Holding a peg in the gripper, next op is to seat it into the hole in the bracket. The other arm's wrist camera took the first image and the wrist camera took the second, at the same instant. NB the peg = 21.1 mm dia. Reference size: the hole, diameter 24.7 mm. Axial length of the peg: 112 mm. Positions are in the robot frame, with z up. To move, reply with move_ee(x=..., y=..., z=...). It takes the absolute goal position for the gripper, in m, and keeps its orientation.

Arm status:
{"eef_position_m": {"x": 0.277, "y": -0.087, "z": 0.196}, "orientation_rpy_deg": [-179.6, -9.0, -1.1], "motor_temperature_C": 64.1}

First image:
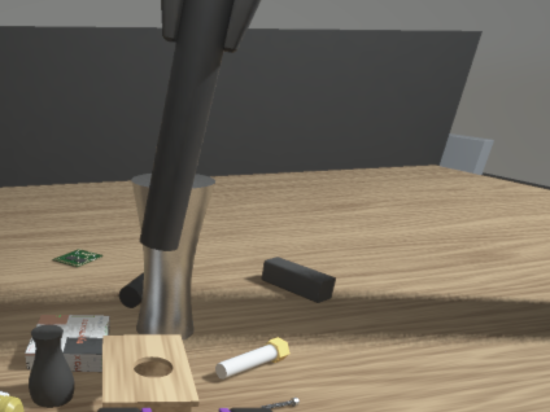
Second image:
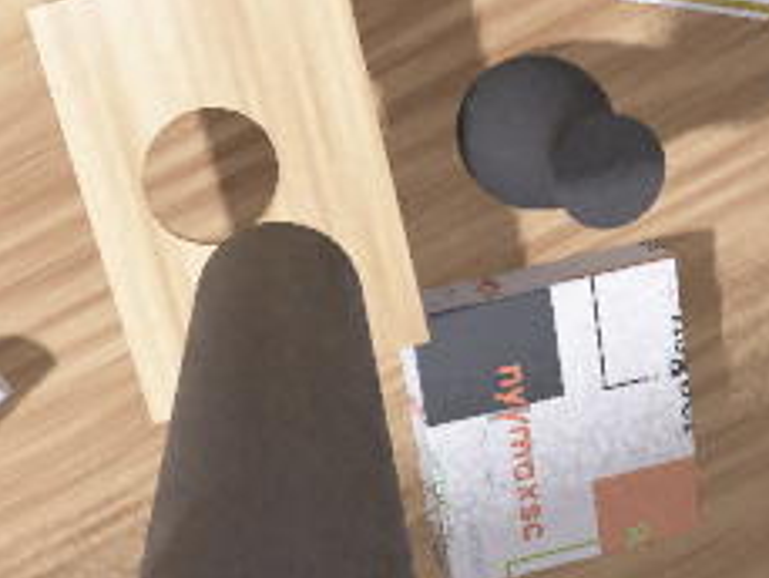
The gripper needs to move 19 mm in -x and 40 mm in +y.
move_ee(x=0.258, y=-0.047, z=0.196)
